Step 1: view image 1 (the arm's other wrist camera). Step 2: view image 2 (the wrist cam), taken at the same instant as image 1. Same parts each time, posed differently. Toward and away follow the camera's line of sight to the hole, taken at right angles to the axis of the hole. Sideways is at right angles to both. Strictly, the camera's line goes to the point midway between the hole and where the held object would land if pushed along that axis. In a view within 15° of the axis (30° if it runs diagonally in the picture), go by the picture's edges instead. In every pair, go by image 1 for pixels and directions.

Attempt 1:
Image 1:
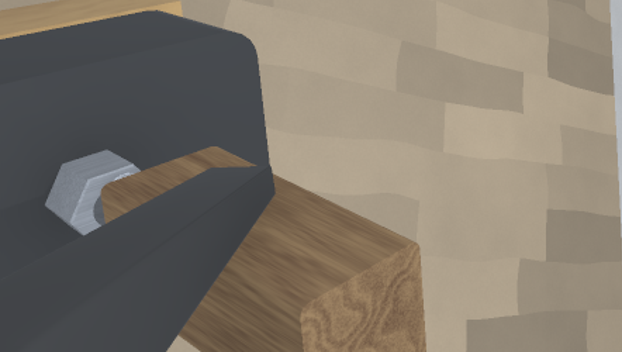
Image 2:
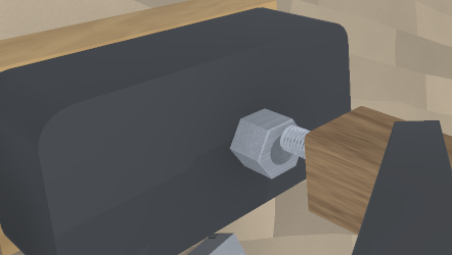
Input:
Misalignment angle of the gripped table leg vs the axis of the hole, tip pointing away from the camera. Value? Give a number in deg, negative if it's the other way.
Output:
0

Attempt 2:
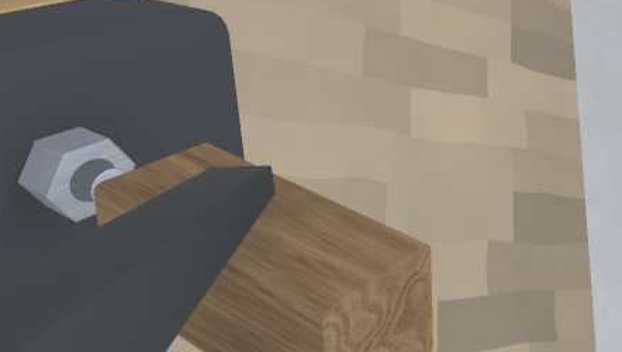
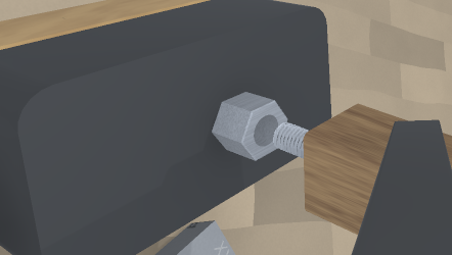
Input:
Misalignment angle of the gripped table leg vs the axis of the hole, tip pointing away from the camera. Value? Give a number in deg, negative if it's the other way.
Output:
-2

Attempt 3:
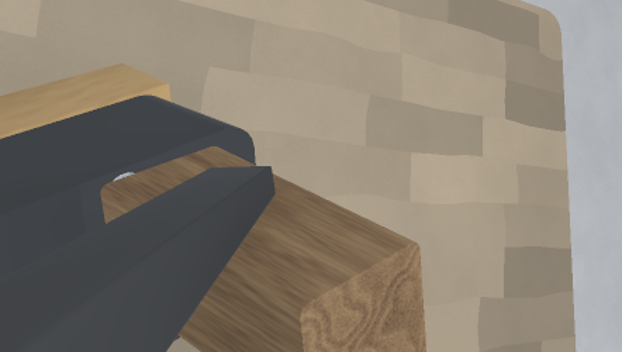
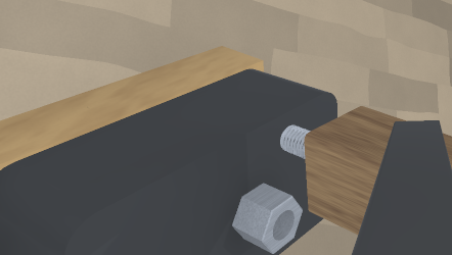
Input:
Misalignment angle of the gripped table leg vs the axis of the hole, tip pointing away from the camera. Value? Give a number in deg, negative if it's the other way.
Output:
5

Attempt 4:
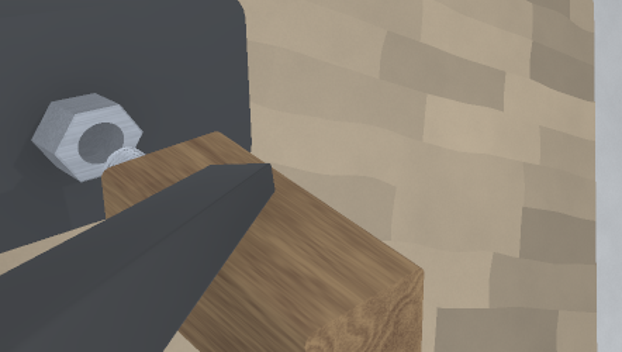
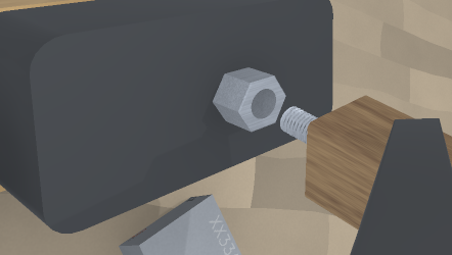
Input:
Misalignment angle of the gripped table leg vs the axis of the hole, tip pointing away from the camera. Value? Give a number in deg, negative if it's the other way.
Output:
-5
